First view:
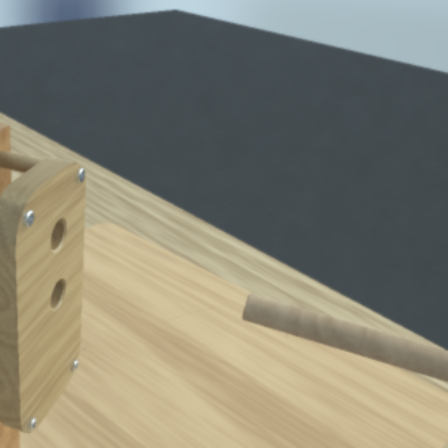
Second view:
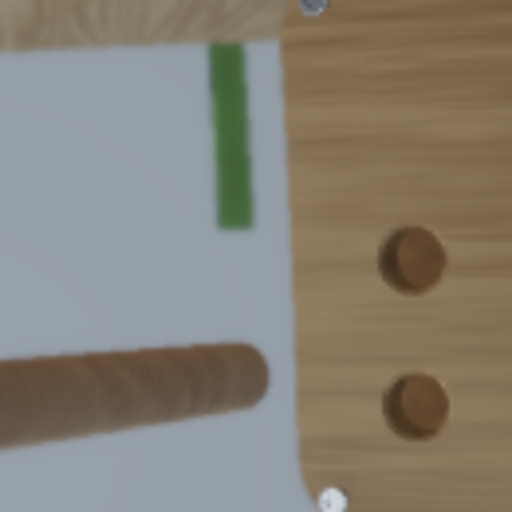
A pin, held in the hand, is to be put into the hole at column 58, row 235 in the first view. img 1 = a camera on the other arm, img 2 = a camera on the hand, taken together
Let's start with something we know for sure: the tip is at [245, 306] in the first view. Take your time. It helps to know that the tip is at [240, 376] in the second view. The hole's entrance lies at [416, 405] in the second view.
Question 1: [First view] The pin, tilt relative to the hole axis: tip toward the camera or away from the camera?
toward

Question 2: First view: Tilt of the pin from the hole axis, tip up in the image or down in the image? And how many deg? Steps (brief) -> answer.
Tip at [245, 306]
30 mm back along its center line: [366, 342]
If it were straight, that would be at [368, 338]
The difference has a component of 4.3 px down in the image
At about 4.12 px/mm, that's 4.3 / 4.12 = 1.0 mm
Its rear end leans asin(1.0 / 30) = 2° that way, so its tip points up in the image
Answer: up, 2°

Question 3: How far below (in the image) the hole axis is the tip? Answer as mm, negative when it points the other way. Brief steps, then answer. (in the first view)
Tip at [245, 306], hole at [58, 235]
Gap along the axis ≈ 51.8 mm
Pushed straight in, it lands at [64, 258]
Its miss has a component of 21.5 px down in the image
Scale that way ≈ 3.6 px/mm
Offset = 21.5 / 3.6 = 6.0 mm
Answer: 6.0

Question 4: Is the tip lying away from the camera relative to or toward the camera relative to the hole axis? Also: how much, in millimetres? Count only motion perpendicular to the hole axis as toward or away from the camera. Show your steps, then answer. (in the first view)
The first view: tip at [245, 306], hole at [58, 235]
The second view: tip at [240, 376], hole at [416, 405]
Let g be the gap along the axis, d the offset away from the first view's camera, and s the offset downward in the first view
s ≈ 6.0 mm
In the first view it looks 50.8 mm out along the axis: 0.92 g + 0.39 d - 0.01 s = 50.8
In the second view it looks -9.9 mm across the axis (down is positive): -0.83 d - 0.56 s = -9.9
Solving: g = 51.9 mm, d = 7.9 mm
Answer: away, 7.9 mm
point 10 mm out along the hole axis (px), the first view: [92, 243]
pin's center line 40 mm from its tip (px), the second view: [36, 400]
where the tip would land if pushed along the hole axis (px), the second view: [389, 335]

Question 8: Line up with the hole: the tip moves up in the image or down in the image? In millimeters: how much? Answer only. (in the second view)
down, 10.0 mm

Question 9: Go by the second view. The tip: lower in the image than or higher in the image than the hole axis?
higher
